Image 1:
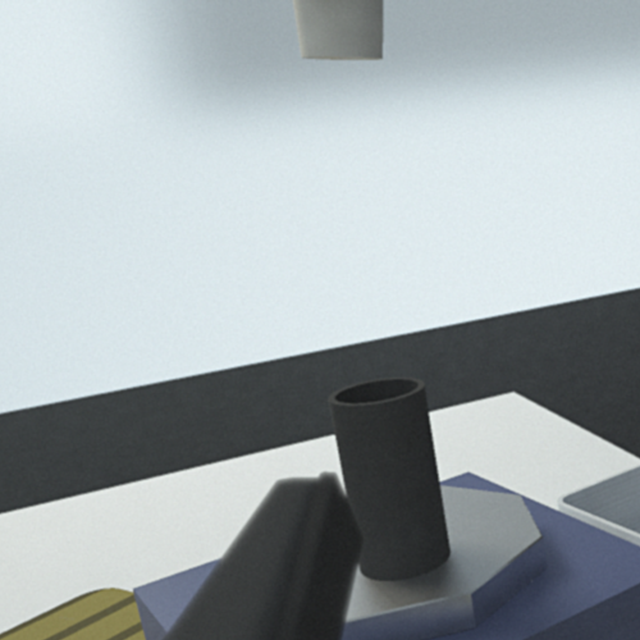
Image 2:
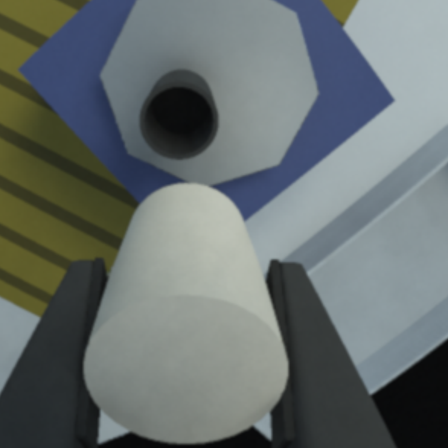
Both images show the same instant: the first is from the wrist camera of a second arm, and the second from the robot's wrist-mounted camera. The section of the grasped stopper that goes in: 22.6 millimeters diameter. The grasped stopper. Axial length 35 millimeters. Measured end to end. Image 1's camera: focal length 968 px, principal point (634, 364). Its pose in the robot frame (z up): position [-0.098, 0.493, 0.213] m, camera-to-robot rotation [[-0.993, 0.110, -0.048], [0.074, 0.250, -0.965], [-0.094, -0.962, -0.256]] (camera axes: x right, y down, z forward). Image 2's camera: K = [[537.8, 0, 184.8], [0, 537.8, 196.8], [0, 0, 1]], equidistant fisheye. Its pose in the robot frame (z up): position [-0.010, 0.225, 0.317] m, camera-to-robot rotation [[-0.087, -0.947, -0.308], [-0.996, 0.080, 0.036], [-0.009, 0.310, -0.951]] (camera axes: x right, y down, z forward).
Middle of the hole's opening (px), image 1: (377, 390)
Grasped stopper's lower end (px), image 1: (342, 58)
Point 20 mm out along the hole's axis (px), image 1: (365, 320)
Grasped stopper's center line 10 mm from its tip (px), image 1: (339, 17)
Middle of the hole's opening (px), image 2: (179, 121)
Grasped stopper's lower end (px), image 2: (187, 237)
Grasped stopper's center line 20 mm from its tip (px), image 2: (186, 304)
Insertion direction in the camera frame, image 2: [0.01, -0.31, 0.95]
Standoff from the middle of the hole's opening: 87.8 mm
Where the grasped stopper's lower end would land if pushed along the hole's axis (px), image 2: (188, 135)
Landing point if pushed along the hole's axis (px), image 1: (396, 386)

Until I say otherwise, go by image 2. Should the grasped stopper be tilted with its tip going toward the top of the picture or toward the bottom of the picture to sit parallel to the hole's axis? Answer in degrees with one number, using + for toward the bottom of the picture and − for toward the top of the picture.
6

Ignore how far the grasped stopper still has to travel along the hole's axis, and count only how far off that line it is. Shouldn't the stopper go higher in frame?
Yes

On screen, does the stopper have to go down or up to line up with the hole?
Up

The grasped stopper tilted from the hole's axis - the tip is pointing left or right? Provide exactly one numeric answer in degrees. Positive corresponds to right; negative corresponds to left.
0
